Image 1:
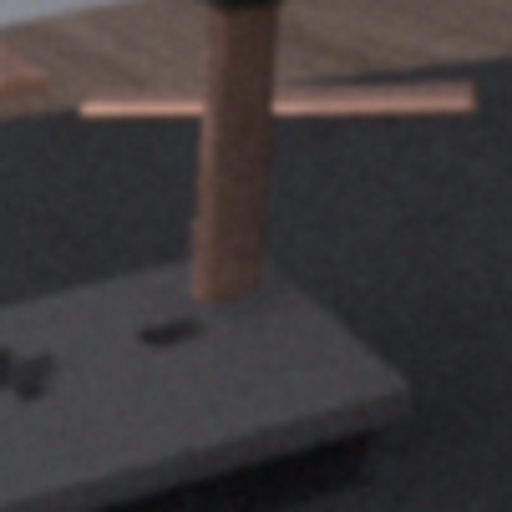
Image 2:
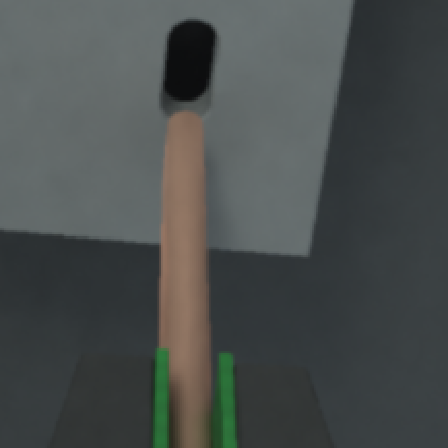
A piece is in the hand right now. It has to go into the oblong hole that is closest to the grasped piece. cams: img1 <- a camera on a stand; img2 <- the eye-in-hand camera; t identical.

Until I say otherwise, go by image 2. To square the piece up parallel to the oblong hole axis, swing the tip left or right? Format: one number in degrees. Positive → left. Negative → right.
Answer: 0
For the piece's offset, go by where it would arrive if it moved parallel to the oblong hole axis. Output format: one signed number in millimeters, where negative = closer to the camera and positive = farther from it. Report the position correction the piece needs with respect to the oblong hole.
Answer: -9
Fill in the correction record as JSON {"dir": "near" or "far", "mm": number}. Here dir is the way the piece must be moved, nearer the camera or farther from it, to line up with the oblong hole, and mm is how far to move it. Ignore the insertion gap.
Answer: {"dir": "near", "mm": 9}
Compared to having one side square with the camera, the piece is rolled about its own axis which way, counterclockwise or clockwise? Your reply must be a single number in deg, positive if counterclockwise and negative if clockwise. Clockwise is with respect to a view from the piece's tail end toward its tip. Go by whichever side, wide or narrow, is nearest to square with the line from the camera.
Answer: -5
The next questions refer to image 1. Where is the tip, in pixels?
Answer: (226, 294)
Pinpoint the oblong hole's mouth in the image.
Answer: (179, 329)
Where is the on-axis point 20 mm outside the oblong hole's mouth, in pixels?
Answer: (185, 221)
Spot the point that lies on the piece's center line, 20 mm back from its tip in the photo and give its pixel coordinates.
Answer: (233, 185)
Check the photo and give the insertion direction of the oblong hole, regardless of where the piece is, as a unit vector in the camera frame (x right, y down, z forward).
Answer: [-0.12, 0.78, 0.61]
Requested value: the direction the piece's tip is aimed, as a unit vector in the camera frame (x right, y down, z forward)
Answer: [-0.12, 0.78, 0.61]
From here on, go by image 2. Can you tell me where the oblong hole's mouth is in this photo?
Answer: (189, 73)
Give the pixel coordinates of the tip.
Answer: (182, 153)
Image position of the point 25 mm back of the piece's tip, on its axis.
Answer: (183, 265)
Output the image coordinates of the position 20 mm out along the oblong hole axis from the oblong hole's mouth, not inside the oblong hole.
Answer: (190, 153)
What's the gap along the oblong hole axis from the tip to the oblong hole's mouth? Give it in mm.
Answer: 4 mm
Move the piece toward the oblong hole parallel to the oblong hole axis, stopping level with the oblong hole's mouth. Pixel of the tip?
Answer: (182, 136)
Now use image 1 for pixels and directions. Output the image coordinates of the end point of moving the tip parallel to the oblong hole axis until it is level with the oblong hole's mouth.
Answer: (224, 317)
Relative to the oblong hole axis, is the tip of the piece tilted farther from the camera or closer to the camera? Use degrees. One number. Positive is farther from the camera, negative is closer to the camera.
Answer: 0
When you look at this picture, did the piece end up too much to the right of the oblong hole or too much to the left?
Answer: right
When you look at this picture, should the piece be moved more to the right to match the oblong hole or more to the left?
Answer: left
